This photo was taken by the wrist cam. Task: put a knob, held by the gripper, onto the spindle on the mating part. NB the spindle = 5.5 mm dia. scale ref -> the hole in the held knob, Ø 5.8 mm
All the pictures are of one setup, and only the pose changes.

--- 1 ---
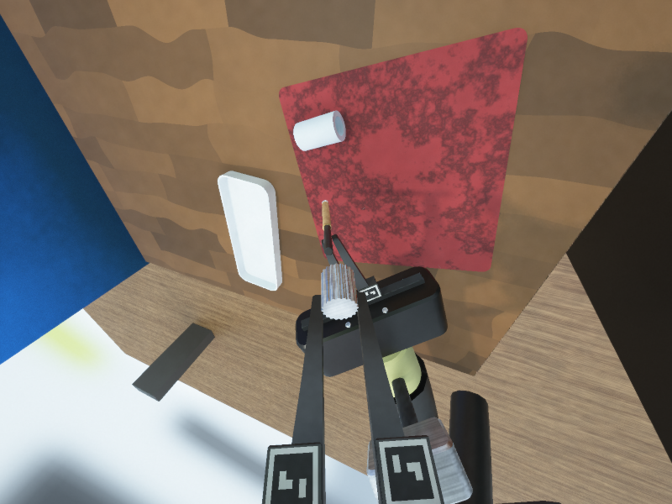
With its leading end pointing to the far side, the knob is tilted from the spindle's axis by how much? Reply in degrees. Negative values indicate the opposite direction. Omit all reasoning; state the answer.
-20
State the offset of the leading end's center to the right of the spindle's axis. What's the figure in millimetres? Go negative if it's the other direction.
3.7

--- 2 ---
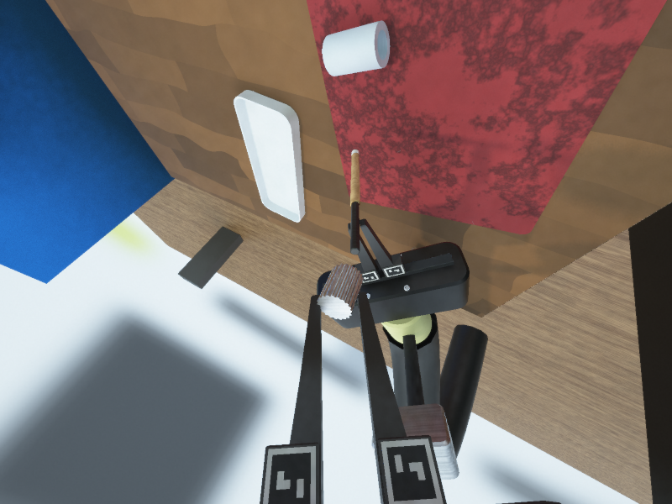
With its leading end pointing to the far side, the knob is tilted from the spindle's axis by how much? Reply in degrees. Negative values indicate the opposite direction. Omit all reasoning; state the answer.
1
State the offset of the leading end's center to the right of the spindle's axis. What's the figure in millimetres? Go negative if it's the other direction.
-3.8

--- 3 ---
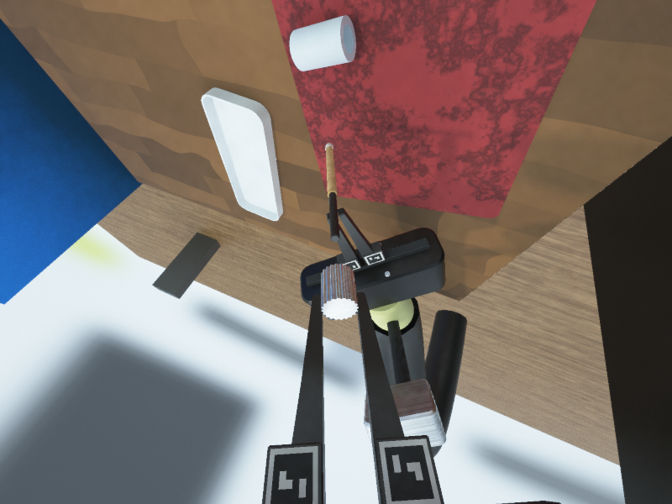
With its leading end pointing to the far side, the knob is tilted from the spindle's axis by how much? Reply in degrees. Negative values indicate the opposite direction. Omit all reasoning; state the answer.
0
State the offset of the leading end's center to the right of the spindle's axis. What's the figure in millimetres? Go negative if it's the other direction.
0.0

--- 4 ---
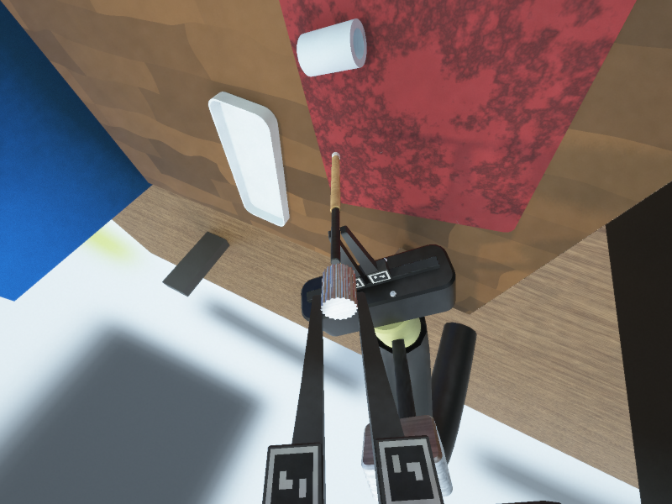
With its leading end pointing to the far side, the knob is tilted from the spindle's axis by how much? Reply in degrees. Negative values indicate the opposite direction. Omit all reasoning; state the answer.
0
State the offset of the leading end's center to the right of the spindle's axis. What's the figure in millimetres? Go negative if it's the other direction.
1.7
